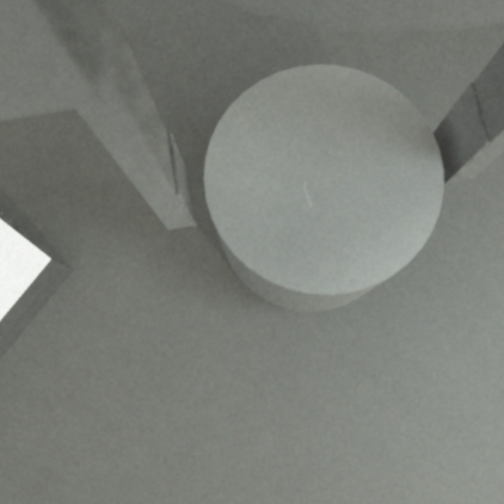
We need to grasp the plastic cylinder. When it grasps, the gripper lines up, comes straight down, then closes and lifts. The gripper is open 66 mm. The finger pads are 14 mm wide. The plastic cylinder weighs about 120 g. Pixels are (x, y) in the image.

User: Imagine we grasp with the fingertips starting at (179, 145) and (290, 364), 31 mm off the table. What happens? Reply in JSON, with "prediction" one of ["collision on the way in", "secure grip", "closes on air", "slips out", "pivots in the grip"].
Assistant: {"prediction": "slips out"}
